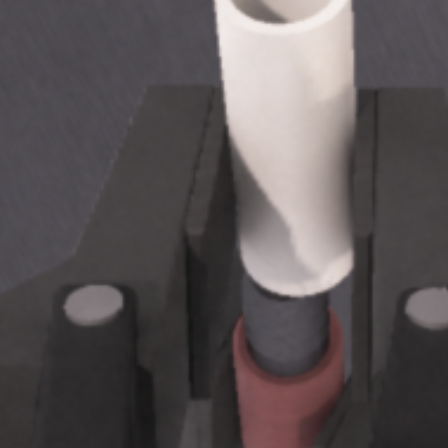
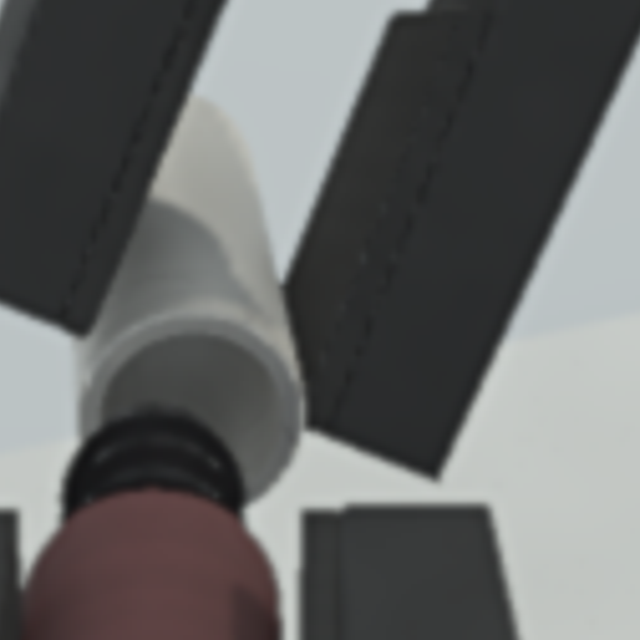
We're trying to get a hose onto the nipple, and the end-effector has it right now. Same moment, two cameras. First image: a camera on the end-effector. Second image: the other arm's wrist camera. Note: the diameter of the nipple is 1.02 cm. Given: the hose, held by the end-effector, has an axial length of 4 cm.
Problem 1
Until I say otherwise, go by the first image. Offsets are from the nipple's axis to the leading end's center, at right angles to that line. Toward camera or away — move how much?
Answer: 1 mm away from the camera.

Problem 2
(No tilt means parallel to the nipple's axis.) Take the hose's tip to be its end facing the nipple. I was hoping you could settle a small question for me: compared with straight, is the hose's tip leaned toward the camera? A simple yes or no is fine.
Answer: Yes

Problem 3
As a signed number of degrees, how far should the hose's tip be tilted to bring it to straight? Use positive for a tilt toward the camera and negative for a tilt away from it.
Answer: -4°
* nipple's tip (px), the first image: (284, 269)
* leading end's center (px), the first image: (300, 246)
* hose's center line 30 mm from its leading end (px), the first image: (287, 57)
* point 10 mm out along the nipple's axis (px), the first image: (281, 219)
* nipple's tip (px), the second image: (153, 467)
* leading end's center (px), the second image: (191, 419)
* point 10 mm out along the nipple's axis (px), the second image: (153, 385)
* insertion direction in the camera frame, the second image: [0.05, 0.26, -0.96]
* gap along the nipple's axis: 6 mm
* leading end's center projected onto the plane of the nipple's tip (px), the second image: (191, 469)
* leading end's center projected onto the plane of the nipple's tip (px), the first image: (301, 276)

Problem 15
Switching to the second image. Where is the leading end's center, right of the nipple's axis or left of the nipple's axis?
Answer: right

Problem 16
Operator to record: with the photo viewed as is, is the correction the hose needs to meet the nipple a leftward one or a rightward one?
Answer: Leftward
